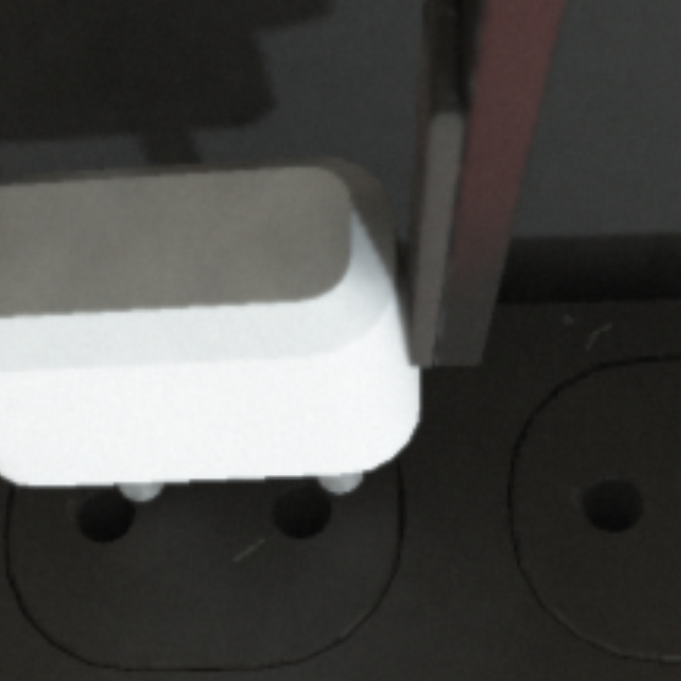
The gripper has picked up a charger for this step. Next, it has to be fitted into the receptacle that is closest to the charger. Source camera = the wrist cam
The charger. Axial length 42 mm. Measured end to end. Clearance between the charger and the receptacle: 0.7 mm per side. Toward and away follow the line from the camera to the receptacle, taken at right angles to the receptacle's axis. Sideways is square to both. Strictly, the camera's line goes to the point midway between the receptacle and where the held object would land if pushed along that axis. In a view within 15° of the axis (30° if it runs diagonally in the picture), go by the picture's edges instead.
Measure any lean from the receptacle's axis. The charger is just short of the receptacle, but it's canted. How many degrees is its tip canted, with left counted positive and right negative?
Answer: -3°
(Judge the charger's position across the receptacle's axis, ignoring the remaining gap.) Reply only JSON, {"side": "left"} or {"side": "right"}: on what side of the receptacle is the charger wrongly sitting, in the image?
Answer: {"side": "right"}
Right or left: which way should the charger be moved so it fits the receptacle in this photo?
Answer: left
